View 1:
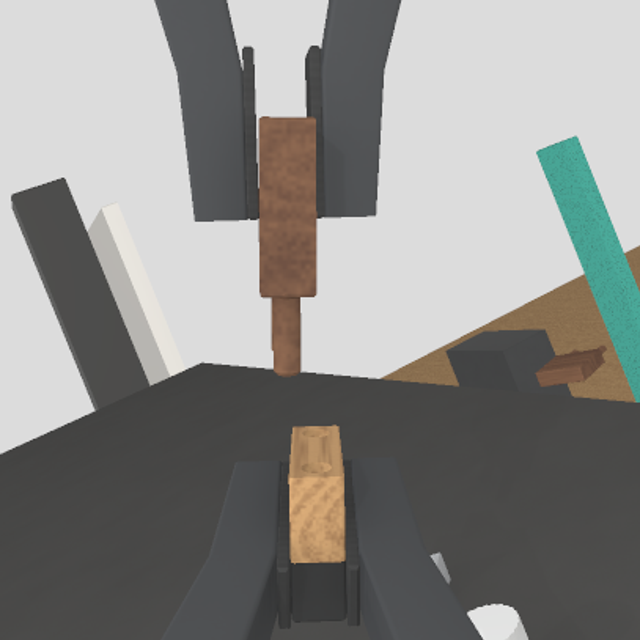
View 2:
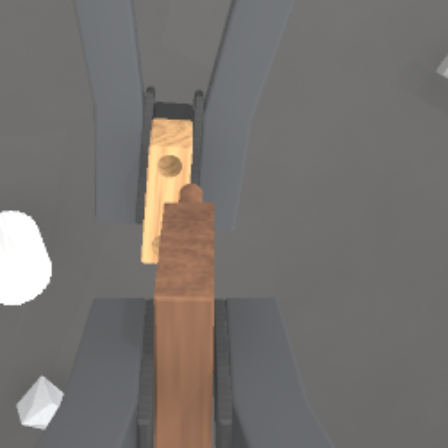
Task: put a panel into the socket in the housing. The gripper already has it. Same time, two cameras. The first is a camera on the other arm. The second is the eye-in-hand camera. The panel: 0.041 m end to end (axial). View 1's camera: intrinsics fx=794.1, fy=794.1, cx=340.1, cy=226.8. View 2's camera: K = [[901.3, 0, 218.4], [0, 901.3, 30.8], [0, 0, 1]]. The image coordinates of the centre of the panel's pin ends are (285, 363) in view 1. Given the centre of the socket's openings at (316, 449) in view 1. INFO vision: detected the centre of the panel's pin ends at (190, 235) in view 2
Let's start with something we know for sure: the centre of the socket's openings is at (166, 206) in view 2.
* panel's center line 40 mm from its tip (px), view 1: (284, 130)
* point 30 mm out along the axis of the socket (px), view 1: (312, 281)
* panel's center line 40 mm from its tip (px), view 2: (183, 379)
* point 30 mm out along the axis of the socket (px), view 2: (160, 289)
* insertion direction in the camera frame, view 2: [-0.02, -0.31, 0.95]
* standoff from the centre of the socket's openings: 0.016 m
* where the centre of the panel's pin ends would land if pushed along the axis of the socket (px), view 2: (191, 194)
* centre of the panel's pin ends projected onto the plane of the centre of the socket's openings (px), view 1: (287, 455)
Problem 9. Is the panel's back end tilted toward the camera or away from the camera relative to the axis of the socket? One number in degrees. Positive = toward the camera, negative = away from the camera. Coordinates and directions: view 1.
-1
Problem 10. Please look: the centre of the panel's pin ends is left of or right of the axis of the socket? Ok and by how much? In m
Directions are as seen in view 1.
left, 0.005 m
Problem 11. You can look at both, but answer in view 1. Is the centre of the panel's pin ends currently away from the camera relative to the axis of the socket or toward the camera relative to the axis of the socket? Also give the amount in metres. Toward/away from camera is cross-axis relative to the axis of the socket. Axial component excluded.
toward, 0.003 m
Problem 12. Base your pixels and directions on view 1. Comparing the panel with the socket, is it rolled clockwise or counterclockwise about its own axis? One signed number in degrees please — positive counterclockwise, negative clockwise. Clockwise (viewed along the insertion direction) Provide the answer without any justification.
4
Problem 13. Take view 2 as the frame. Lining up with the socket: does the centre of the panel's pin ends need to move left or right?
left
